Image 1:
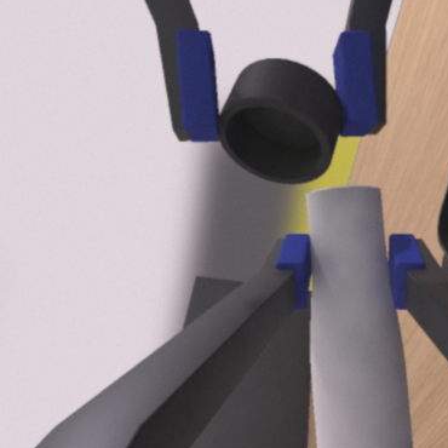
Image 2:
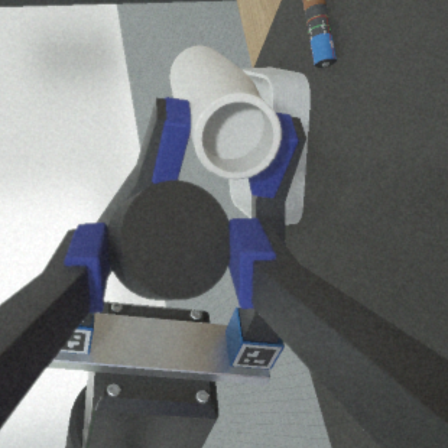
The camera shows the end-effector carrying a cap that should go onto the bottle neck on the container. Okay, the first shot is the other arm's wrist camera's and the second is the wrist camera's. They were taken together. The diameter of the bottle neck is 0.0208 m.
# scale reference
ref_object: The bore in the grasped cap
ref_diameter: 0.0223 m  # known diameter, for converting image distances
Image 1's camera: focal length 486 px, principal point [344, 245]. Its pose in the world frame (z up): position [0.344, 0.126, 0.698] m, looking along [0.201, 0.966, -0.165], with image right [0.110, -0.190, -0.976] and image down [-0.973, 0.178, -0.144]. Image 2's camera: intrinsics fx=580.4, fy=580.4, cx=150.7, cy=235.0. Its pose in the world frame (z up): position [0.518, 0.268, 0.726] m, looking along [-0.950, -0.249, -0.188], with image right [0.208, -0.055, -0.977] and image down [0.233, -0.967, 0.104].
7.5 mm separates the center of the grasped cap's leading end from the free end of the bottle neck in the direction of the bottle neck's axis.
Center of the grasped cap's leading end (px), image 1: [274, 146]
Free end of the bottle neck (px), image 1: [343, 191]
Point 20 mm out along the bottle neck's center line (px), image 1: [337, 120]
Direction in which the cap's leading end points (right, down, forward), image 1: [-0.19, 0.83, -0.53]
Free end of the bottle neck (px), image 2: [237, 138]
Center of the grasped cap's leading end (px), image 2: [158, 245]
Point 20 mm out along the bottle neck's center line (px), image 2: [250, 158]
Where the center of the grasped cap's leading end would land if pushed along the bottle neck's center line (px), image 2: [158, 233]
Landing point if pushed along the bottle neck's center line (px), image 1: [276, 179]

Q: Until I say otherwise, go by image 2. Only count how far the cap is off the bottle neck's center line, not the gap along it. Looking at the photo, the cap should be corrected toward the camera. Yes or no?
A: Yes

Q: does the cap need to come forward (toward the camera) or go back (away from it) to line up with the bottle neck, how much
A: forward, 19.3 mm

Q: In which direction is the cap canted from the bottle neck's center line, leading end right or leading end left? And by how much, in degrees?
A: Left, 26 degrees

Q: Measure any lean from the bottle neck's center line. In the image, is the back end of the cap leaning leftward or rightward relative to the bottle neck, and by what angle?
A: Rightward, 26°

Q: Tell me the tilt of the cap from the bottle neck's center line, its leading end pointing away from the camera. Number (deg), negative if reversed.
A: +23

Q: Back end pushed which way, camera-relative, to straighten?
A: Away from the camera.
